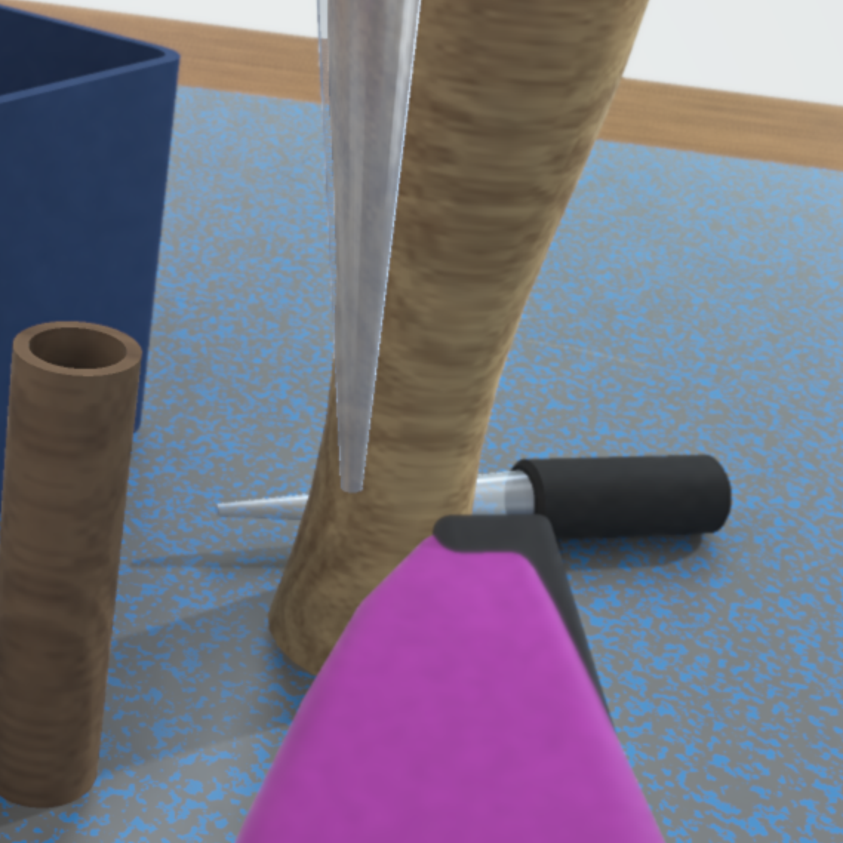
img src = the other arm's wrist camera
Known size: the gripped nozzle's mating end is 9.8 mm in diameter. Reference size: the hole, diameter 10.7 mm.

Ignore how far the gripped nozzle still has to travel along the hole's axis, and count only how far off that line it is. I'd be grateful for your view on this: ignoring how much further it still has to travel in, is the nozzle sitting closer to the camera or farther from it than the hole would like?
closer
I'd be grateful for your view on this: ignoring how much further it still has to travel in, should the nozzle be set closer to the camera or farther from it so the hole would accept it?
farther
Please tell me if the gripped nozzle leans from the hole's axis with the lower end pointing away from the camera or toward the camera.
Toward
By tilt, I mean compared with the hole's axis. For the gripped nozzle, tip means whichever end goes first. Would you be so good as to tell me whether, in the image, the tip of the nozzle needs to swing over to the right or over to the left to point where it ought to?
It needs to swing 6.6° over to the left.
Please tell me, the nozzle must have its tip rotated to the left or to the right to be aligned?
To the left.
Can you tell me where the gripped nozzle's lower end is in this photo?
(351, 487)
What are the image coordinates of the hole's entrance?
(77, 347)
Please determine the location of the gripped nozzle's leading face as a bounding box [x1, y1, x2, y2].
[341, 483, 362, 492]
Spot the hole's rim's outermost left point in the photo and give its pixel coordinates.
(29, 341)
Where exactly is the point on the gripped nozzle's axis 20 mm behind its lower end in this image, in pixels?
(358, 283)
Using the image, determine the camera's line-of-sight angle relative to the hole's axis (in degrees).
65.4
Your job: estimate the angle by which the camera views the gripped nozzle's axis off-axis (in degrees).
63.2
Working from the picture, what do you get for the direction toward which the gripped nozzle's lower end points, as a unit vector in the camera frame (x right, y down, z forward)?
[0.00, 0.95, 0.32]
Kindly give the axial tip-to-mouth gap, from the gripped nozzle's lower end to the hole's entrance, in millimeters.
1.2
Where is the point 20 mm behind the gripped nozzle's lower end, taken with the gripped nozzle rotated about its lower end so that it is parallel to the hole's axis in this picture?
(385, 288)
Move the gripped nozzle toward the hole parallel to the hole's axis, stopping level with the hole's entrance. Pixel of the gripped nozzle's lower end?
(349, 498)
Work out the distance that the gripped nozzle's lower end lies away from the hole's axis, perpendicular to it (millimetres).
38.7
